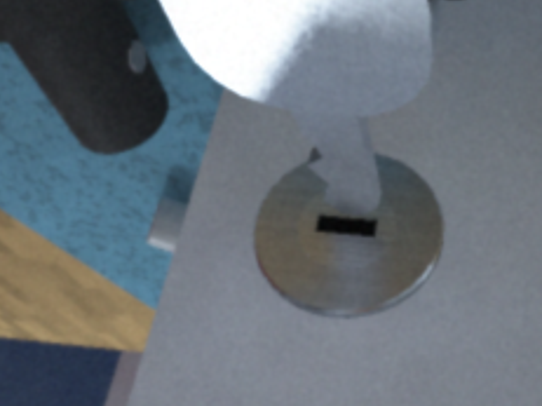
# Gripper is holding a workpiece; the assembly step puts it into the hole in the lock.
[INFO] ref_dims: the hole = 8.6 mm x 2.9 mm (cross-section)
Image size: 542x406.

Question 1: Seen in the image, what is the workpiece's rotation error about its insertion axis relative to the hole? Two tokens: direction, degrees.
clockwise 6
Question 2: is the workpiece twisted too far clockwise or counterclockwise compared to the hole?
clockwise
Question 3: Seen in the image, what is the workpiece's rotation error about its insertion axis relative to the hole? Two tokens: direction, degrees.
clockwise 6
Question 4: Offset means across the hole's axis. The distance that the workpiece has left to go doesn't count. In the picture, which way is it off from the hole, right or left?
right
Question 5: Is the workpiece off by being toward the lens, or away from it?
Away from the lens, 1.4 mm.
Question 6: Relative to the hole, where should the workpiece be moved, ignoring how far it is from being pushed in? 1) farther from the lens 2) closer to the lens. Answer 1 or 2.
2
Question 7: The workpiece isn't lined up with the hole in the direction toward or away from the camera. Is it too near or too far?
Too far
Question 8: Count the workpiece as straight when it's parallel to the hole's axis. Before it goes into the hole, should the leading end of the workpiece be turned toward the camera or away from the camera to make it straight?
toward
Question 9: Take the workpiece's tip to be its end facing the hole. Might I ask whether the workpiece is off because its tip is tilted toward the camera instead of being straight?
No
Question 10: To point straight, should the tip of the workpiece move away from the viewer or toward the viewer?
toward
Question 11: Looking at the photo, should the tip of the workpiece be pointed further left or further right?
It should be pointed further left.
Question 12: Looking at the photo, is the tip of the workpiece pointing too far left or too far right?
It's pointing too far right.
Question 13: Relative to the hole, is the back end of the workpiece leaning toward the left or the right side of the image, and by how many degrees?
Toward the left side, 5 degrees
